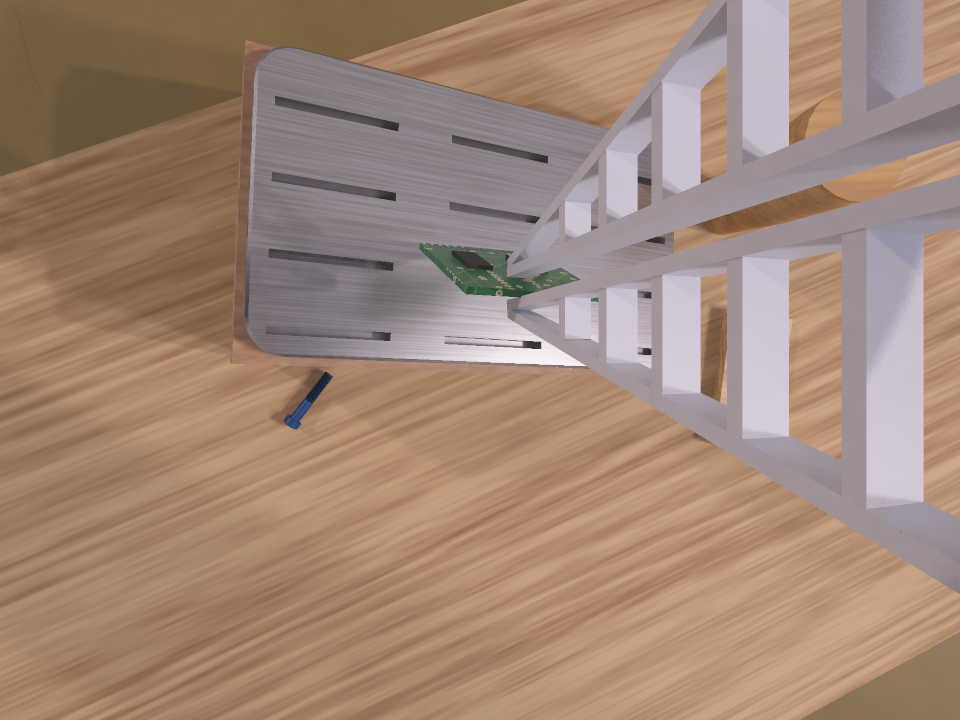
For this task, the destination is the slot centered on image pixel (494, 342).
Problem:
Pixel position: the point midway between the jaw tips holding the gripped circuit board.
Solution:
(517, 289)

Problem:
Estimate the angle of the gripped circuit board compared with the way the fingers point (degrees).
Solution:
25 degrees

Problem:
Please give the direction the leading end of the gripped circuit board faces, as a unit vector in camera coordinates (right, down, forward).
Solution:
[-0.35, -0.42, 0.84]

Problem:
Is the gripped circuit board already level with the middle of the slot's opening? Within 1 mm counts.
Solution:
no

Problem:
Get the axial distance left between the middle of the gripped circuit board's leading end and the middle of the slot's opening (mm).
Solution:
25 mm

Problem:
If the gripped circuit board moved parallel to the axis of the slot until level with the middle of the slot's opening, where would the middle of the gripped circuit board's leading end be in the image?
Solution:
(445, 264)

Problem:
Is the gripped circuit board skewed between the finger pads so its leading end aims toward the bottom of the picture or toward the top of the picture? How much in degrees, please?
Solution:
up, 25 degrees

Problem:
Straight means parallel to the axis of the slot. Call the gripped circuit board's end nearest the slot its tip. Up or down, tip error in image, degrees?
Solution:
Up 23°

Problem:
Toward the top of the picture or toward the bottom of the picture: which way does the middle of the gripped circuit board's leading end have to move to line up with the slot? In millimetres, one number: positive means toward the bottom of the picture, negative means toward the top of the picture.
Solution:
26

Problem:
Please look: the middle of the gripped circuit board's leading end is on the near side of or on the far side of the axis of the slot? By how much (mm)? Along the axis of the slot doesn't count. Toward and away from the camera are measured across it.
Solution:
near side, 11 mm

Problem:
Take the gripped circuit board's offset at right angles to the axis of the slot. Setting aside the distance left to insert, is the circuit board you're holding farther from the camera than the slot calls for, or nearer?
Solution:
Nearer

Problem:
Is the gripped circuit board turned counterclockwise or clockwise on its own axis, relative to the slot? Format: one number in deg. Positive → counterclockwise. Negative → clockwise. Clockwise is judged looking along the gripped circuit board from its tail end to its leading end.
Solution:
2

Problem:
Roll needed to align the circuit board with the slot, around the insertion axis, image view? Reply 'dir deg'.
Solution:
cw 2

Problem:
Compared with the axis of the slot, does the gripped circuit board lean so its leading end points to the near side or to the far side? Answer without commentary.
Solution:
far side

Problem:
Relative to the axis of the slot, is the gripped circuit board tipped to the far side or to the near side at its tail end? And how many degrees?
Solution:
near side, 8 degrees

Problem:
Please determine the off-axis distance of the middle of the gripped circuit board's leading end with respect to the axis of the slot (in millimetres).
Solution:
28 mm
